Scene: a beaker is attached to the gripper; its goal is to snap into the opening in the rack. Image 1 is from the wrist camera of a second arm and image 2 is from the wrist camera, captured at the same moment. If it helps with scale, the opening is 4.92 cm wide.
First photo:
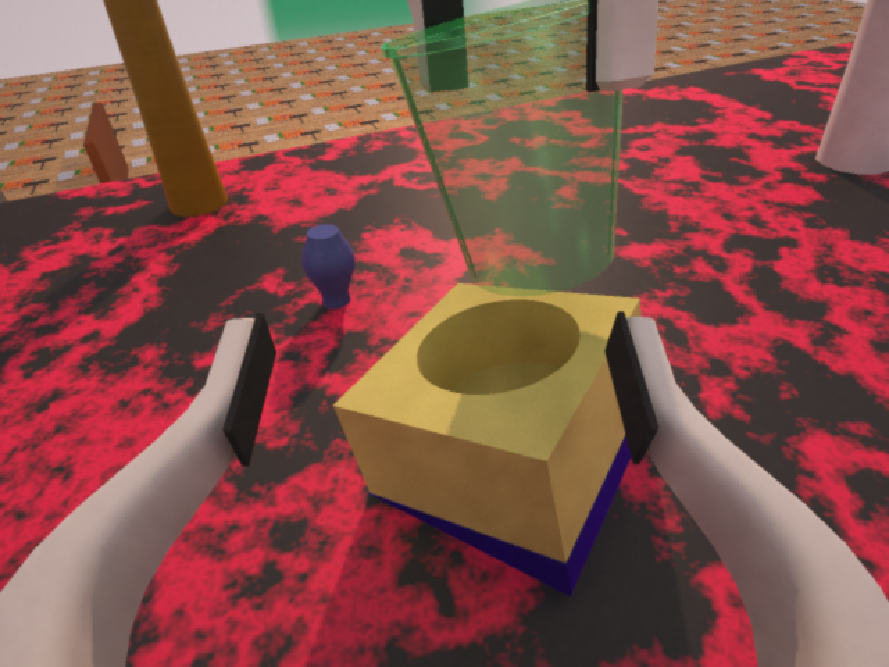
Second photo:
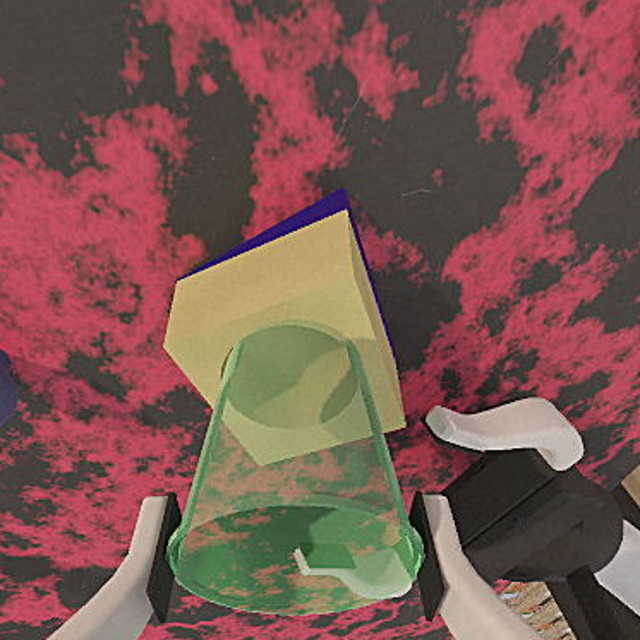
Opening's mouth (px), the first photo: (496,341)
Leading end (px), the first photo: (540,260)
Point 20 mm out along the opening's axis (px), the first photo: (483,283)
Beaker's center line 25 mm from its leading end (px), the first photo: (527,177)
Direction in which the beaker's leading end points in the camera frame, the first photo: [0.22, 0.83, 0.51]
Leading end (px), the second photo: (294,378)
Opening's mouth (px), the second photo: (289,383)
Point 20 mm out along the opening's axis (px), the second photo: (289,425)
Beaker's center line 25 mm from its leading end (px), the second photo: (295,441)
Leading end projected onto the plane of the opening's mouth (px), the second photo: (294,337)
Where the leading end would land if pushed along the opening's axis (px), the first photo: (548,314)
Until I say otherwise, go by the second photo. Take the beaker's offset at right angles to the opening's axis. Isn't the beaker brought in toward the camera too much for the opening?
Yes
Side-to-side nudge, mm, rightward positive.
-1.7 mm
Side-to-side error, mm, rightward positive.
1.7 mm
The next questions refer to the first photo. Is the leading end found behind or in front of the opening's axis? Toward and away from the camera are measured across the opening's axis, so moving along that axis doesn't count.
Behind
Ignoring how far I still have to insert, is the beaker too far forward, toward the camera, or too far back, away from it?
It's too far back.
